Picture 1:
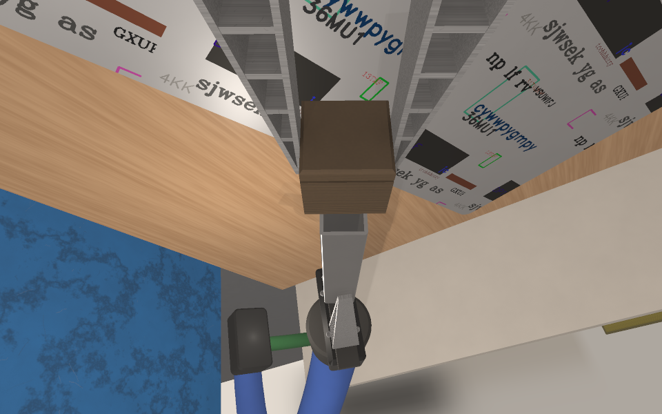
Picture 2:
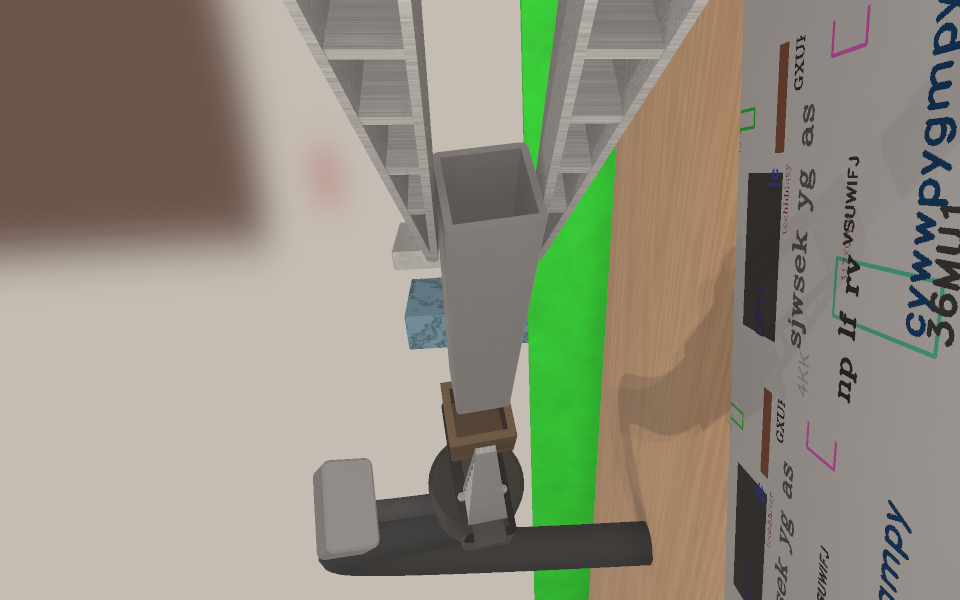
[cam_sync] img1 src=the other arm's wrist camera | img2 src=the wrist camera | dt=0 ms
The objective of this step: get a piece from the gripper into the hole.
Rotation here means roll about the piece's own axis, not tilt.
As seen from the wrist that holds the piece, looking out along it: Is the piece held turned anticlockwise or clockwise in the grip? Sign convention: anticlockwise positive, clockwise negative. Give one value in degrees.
9
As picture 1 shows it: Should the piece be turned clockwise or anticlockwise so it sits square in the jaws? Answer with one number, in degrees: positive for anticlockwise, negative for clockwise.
9
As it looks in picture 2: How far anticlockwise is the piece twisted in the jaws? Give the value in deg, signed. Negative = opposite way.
9
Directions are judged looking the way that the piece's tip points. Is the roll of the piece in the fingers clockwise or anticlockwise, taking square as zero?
Anticlockwise
